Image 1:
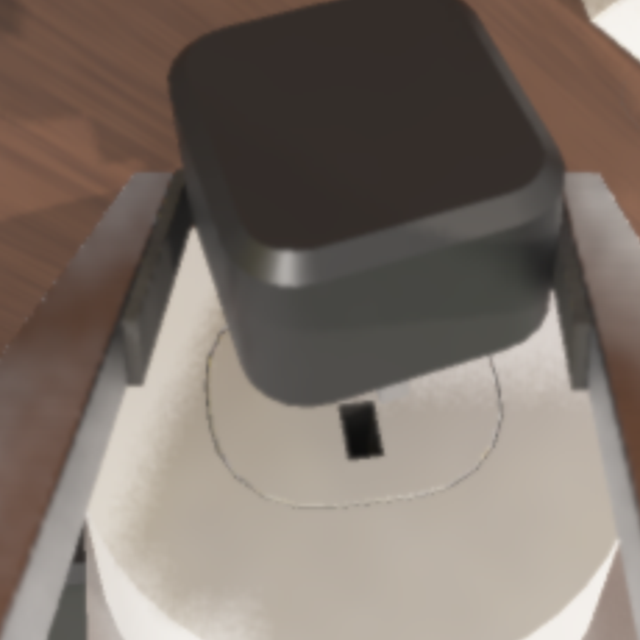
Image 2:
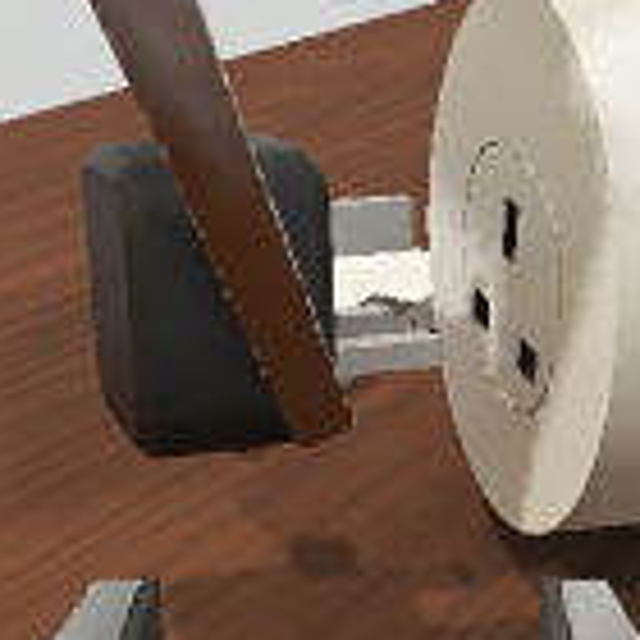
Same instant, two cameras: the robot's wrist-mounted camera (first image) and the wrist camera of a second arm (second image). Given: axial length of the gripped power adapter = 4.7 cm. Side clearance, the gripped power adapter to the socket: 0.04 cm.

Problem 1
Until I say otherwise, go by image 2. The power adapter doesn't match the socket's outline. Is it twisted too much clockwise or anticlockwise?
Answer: anticlockwise
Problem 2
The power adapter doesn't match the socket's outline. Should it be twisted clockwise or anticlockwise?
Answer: clockwise
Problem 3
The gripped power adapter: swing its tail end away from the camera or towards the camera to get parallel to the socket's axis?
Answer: Away
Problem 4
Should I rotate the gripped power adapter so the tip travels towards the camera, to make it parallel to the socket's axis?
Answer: Yes
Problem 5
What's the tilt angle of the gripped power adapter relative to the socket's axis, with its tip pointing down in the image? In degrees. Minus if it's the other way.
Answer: -1
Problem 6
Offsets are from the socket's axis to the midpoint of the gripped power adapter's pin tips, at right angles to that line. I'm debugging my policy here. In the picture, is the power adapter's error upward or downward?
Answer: Upward
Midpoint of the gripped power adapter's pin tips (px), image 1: (367,335)
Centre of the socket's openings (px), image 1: (352,386)
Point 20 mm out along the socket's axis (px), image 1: (357,307)
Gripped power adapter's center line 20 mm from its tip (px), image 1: (363,247)
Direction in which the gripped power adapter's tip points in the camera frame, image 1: [0.04, 0.70, 0.72]
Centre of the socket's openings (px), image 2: (507,277)
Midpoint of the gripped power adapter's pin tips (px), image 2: (411,271)
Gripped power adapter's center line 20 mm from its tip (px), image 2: (285,283)
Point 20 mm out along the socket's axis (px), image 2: (382,286)
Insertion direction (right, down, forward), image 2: [0.97, -0.10, 0.20]
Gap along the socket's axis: 15.1 mm
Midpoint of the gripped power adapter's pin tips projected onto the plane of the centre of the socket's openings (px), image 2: (504,265)
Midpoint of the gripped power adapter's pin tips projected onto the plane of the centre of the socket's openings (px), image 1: (363,394)
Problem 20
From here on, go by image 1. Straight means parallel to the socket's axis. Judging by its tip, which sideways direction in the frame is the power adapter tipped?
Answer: Right
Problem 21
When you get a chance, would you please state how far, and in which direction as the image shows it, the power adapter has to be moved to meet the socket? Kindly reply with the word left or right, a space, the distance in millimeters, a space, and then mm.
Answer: left 1.7 mm
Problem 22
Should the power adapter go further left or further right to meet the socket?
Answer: left
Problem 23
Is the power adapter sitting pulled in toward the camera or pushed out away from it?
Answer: Pulled in toward the camera, 1.2 mm.
